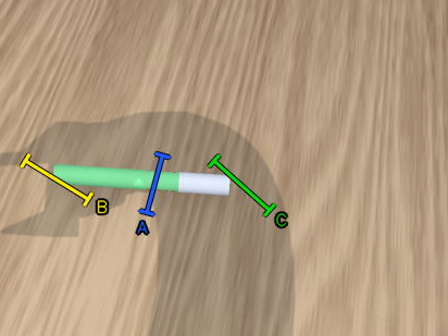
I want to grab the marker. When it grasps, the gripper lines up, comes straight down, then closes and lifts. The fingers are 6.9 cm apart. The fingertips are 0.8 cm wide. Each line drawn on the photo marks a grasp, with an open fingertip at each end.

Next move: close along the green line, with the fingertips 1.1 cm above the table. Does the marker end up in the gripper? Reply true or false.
false
